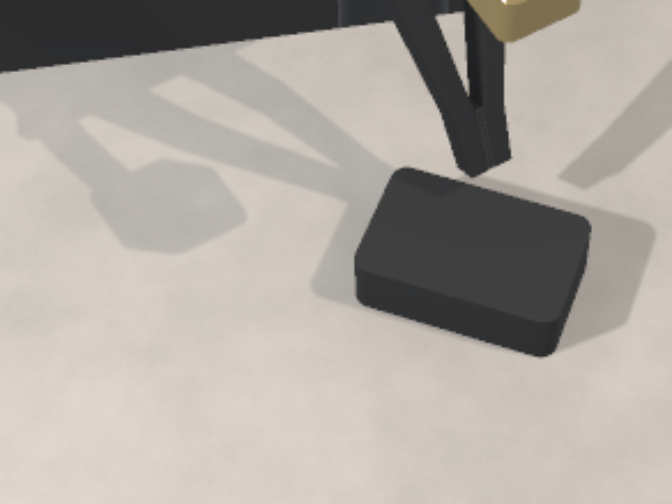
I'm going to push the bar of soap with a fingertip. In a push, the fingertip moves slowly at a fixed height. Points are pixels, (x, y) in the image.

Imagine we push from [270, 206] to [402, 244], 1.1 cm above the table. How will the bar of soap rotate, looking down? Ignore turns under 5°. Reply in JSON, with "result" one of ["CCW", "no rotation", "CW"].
{"result": "no rotation"}
